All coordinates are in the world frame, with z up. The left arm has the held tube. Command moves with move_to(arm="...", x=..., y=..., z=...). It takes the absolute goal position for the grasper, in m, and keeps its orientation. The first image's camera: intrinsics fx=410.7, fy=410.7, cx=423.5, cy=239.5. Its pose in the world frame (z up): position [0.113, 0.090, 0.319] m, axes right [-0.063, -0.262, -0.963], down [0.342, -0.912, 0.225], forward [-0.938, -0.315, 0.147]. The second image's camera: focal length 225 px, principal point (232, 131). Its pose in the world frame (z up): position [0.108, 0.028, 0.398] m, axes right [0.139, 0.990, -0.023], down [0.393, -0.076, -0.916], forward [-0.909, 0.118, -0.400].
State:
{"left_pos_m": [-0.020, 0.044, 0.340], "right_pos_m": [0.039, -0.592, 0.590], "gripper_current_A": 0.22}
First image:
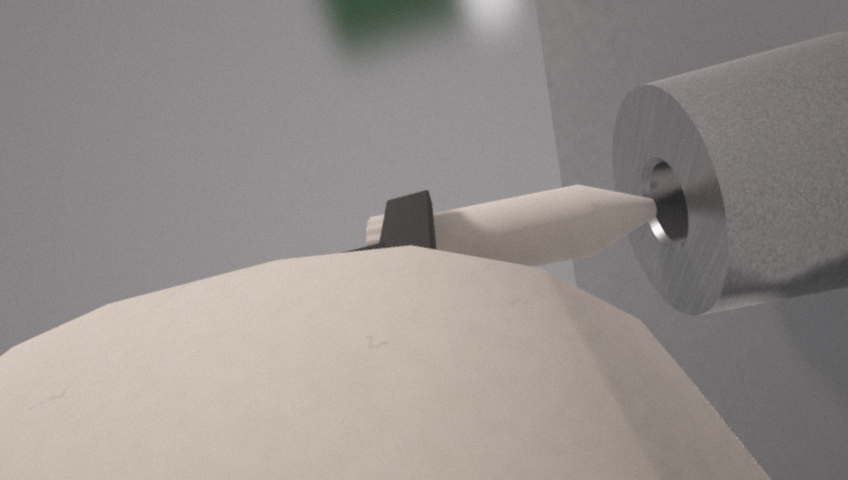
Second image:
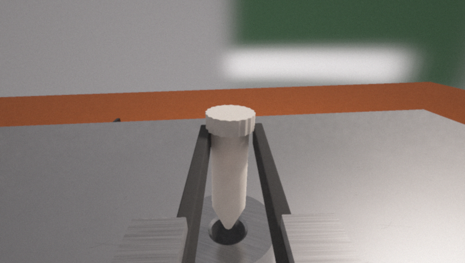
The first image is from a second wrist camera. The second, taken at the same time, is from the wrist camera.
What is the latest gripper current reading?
0.22 A
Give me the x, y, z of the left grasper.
[-0.020, 0.044, 0.340]
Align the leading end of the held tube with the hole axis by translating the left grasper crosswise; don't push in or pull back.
move_to(arm="left", x=-0.022, y=0.044, z=0.340)
